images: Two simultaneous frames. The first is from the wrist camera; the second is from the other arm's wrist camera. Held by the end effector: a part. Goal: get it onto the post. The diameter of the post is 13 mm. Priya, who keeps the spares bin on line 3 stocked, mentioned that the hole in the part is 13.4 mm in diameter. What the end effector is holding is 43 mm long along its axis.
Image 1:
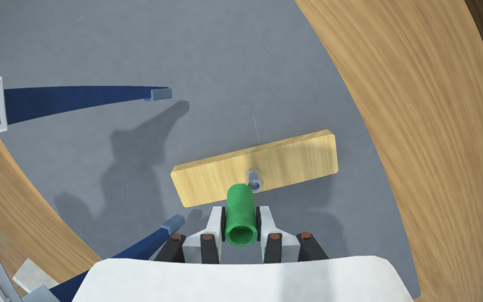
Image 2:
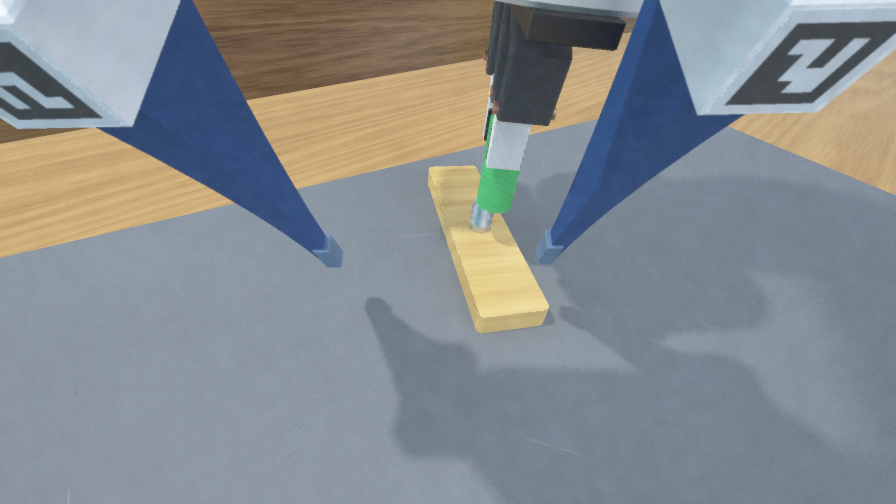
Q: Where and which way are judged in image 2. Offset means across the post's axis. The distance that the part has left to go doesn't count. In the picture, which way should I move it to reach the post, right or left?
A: left
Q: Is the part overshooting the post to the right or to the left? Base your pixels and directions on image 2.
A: right
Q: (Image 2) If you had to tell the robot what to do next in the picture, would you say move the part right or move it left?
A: I'd say move it left.
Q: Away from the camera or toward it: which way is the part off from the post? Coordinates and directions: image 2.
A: toward
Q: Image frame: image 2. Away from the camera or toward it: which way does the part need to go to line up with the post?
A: away
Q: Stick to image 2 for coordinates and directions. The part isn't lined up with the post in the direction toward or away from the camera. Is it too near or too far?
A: Too near
